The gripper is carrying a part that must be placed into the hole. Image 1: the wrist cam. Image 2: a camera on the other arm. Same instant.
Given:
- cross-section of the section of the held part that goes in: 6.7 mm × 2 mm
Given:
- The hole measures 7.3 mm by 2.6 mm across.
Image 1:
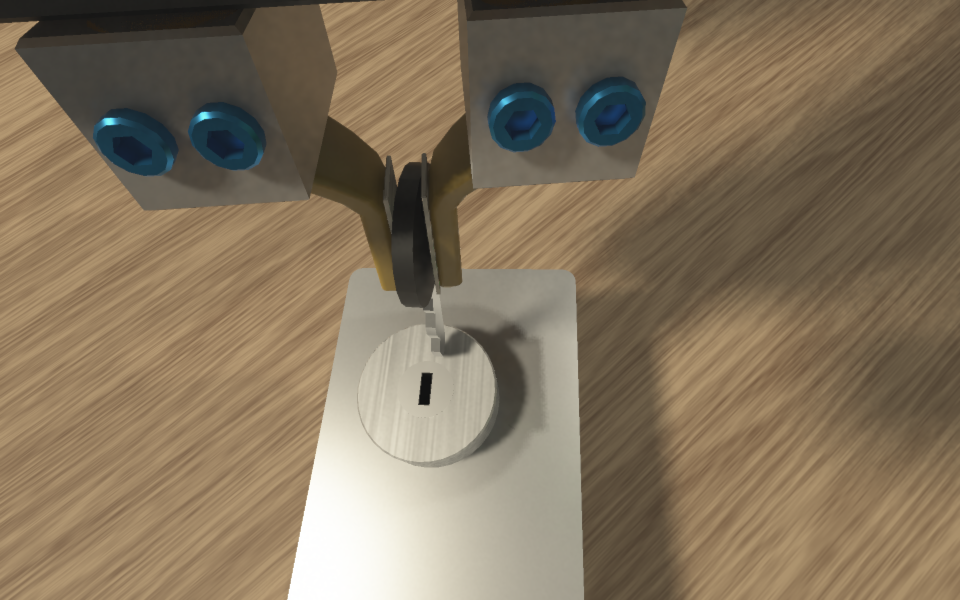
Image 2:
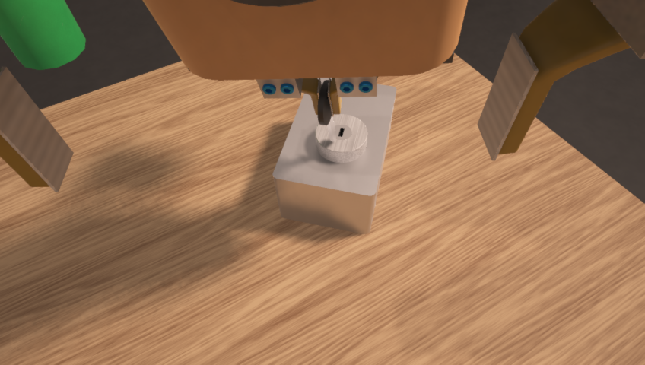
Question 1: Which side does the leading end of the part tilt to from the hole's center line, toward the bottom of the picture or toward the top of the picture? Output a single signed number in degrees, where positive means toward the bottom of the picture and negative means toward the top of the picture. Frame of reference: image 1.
13
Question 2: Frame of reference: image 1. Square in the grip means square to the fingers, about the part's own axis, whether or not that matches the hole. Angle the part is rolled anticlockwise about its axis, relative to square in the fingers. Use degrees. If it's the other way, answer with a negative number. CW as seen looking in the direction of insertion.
-9
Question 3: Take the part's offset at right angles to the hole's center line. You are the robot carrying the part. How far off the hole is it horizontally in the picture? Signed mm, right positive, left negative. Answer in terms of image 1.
+3 mm
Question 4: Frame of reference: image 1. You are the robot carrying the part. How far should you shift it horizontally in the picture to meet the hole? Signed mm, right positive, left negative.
-3 mm
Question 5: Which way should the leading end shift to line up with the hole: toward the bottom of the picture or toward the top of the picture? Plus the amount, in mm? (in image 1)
8 mm down
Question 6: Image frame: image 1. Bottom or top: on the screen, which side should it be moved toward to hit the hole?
bottom
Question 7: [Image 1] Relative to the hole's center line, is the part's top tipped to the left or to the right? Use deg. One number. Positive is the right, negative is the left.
4
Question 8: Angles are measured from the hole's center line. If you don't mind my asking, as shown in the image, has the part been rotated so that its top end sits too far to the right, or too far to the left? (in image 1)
Its top end sits 4° too far to the right.
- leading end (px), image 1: [439, 352]
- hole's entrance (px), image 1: [425, 388]
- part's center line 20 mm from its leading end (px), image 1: [430, 298]
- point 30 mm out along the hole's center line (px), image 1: [387, 345]
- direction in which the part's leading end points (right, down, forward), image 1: [0.03, 0.60, 0.80]
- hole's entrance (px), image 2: [341, 132]
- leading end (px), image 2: [334, 139]
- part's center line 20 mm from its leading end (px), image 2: [330, 120]
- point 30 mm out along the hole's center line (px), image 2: [342, 93]
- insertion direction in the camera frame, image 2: [0.02, 0.59, 0.81]
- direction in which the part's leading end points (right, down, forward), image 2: [0.13, 0.41, 0.90]
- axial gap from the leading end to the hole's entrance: 2 mm
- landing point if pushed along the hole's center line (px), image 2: [334, 141]
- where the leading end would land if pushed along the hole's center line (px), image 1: [440, 354]
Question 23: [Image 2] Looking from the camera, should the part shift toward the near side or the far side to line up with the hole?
Far side
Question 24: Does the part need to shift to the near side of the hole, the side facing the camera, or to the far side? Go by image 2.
far
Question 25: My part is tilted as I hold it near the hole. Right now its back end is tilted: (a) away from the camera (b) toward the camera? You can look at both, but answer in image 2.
b
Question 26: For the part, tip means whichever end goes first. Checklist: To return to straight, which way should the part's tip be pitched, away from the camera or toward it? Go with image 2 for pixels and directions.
The tip should be pitched 12° toward the camera.
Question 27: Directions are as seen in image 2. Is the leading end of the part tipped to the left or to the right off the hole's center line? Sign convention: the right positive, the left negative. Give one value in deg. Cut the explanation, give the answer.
6
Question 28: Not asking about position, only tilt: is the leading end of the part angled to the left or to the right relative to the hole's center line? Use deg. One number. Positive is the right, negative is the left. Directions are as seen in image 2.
6
